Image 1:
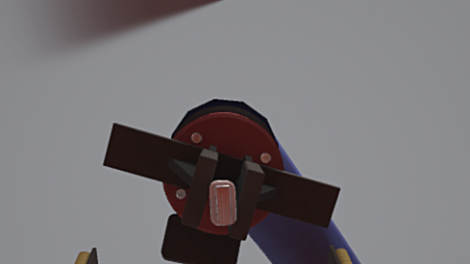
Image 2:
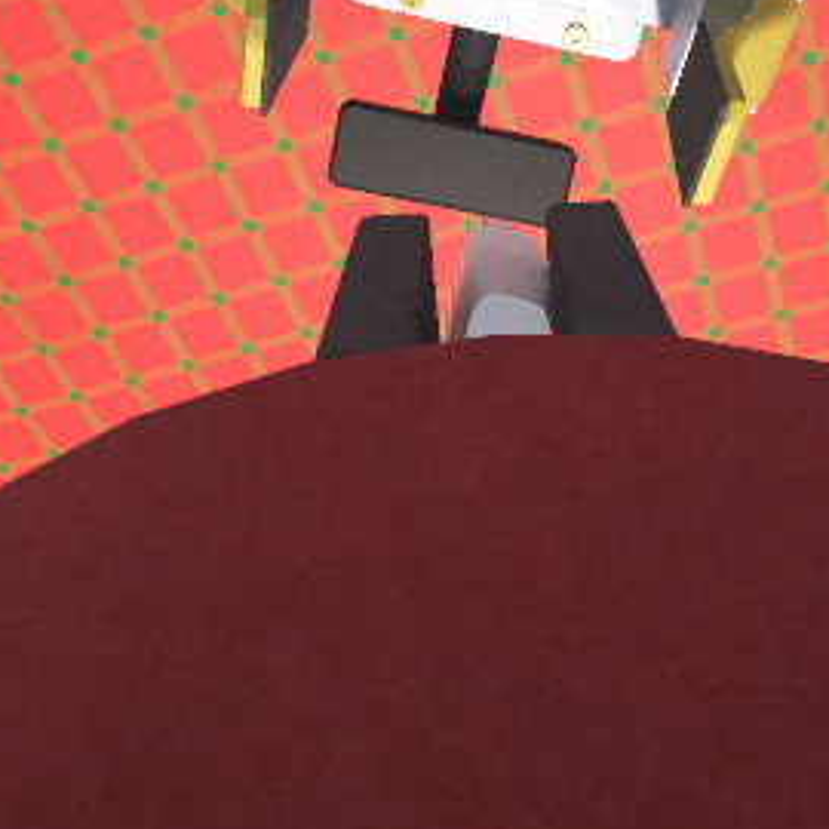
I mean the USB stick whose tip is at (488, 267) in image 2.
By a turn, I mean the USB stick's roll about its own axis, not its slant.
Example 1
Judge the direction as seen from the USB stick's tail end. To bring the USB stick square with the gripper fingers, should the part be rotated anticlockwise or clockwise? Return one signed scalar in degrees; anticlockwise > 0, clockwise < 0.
19
